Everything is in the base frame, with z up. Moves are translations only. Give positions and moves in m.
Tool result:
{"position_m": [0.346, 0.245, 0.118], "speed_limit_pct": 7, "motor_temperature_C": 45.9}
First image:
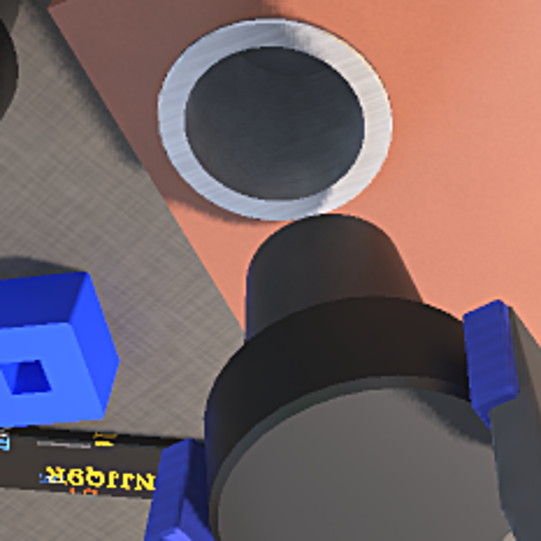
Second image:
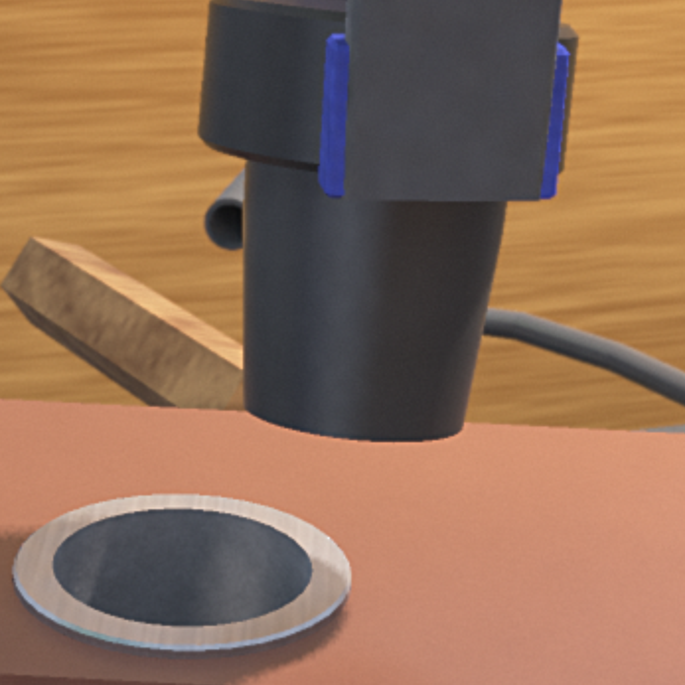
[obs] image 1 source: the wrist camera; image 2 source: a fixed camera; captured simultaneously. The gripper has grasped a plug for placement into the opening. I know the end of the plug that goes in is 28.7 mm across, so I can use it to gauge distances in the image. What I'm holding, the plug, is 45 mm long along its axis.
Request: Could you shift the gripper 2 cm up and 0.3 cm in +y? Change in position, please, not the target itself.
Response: [0.000, 0.003, 0.020]
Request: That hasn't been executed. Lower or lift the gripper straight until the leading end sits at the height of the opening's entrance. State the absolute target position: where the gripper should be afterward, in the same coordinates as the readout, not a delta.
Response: [0.346, 0.245, 0.099]
